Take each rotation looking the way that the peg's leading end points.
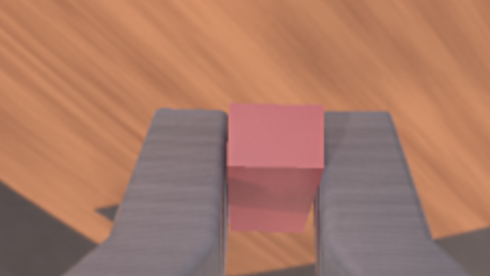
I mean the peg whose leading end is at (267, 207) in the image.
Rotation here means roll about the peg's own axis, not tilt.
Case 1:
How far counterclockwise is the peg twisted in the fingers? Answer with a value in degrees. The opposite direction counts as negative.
0.0
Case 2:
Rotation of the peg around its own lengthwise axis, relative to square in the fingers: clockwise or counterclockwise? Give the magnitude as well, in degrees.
0.0°
